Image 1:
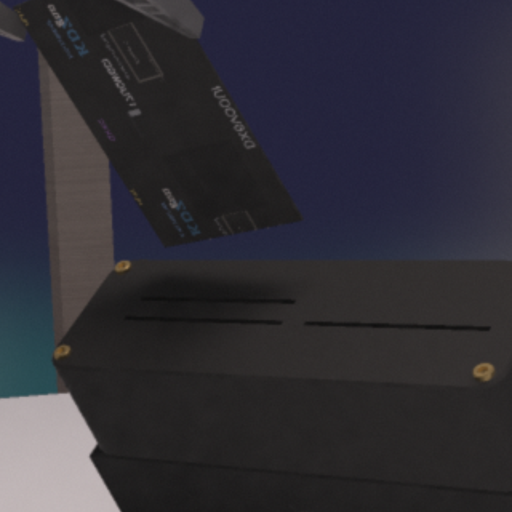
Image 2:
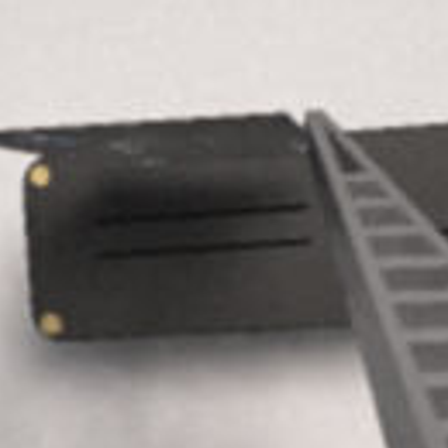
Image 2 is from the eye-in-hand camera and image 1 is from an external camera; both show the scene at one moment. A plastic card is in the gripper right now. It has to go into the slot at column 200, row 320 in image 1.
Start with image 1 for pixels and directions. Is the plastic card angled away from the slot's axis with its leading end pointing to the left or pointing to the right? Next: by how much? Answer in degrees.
right, 6.0 deg

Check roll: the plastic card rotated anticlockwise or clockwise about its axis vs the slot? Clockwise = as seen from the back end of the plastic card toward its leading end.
clockwise

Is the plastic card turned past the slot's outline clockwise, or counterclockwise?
clockwise

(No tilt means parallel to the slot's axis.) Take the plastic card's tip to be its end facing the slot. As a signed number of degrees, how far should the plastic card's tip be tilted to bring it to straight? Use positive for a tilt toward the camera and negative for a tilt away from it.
-10.6°

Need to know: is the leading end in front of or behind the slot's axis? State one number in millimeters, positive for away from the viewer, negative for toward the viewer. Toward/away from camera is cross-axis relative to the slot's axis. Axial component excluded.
13.0
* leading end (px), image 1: [231, 234]
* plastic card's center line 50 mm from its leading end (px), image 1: [144, 91]
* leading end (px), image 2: [216, 161]
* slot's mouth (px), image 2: [203, 248]
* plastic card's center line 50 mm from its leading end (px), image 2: [164, 144]
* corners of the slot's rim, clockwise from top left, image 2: [99, 252], [308, 237], [309, 244], [99, 259]
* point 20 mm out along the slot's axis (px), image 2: [202, 256]
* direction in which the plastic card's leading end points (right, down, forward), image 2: [0.29, 0.07, 0.96]
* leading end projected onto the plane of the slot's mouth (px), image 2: [216, 161]
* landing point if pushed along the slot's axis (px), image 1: [248, 270]
